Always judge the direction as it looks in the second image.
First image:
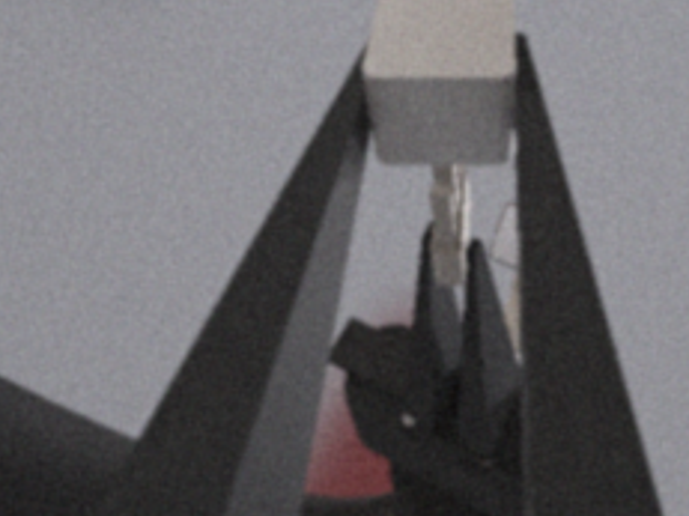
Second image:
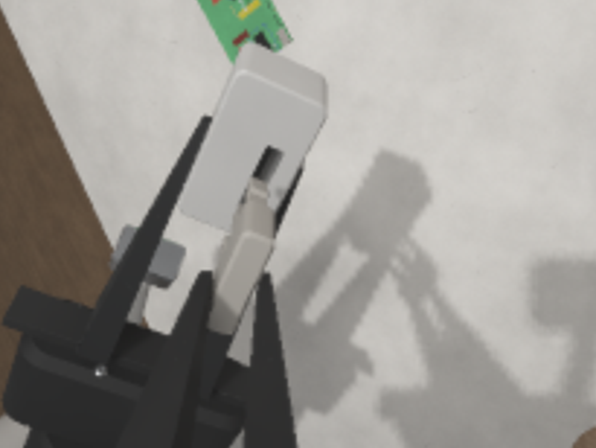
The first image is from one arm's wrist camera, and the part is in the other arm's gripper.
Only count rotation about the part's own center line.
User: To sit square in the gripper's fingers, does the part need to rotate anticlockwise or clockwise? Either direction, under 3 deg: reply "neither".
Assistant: Anticlockwise

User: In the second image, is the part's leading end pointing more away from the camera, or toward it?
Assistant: Away

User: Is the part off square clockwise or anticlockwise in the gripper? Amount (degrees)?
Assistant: 23 deg clockwise
